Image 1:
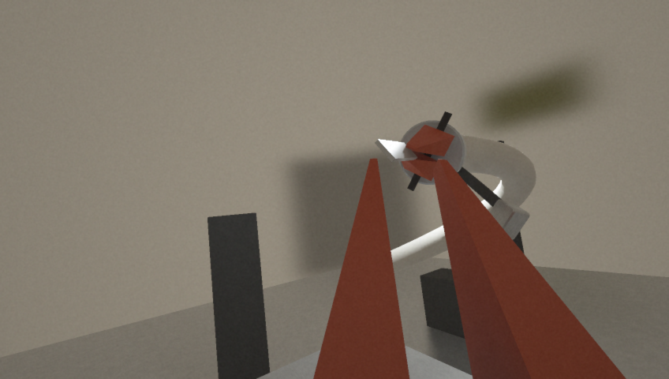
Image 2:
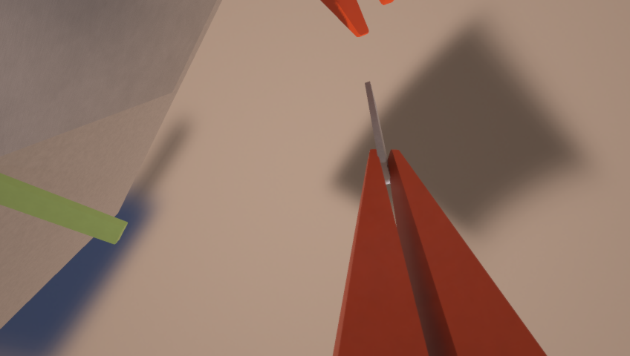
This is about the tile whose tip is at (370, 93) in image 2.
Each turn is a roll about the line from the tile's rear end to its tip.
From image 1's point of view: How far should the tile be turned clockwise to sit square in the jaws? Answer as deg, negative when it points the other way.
-22
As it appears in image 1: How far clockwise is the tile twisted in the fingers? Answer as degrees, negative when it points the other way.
22
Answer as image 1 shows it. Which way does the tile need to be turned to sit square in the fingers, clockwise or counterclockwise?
counterclockwise
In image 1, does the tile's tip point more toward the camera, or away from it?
toward
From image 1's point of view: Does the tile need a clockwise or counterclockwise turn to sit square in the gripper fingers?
counterclockwise
